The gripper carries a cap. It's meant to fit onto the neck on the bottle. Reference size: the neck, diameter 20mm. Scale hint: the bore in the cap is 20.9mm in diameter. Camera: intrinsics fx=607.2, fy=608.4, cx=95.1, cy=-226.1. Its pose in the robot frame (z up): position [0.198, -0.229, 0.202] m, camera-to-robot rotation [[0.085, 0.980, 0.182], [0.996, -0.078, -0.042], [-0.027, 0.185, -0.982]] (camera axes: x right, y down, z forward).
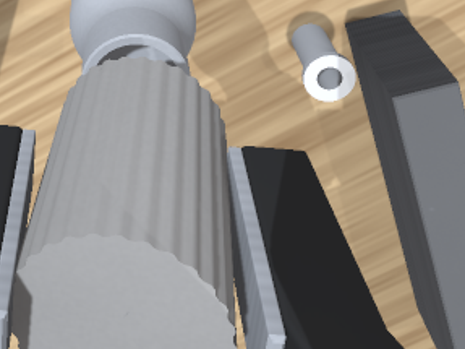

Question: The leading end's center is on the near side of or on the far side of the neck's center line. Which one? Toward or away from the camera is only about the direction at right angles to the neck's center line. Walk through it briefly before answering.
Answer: Leading end at (142, 128), neck at (136, 85)
Gap along the axis ≈ 11.1 mm
Pushed straight on, it lands at (139, 82)
Its miss has a component of 3.1 px to the near side
Scale that way ≈ 4.94 px/mm
Offset = 3.1 / 4.94 = 0.6 mm
Answer: Near side
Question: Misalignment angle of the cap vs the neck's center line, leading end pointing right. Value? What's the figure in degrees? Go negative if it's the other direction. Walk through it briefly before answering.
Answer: Leading end at (142, 128)
20 mm back along its center line: (128, 247)
If it were straight, that would be at (149, 245)
The difference has a component of 21.8 px left
At about 7.69 px/mm, that's 21.8 / 7.69 = 2.8 mm
Its tail end leans asin(2.8 / 20) = 8° that way, so its leading end points right
Answer: 8
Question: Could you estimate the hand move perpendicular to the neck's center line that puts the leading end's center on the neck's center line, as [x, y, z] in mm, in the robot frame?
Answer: [0.6, -0.6, 0.0]
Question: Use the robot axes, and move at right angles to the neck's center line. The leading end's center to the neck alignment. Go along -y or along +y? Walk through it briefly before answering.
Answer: Move right ≈ -0.6 mm, along [0.02, 1.00, 0.00]
Move to the far side ≈ 0.6 mm, along [1.00, -0.02, 0.00]
y: -0.6 × 1.0 + 0.6 × -0.02 = -0.6 mm
Answer: -y
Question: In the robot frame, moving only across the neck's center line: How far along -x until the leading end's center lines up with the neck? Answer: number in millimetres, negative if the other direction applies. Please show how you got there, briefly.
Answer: Move right ≈ -0.6 mm, along [0.02, 1.00, 0.00]
Move to the far side ≈ 0.6 mm, along [1.00, -0.02, 0.00]
x: -0.6 × 0.02 + 0.6 × 1.0 = 0.6 mm
Answer: -0.6
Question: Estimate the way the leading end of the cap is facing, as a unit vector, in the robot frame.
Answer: [-0.02, 0.14, -0.99]
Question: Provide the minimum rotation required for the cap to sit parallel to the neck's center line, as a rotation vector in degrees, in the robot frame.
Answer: [-8, -1, 0]
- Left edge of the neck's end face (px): (83, 87)
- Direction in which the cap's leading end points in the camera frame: [0.17, -0.21, 0.96]
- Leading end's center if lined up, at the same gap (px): (138, 132)
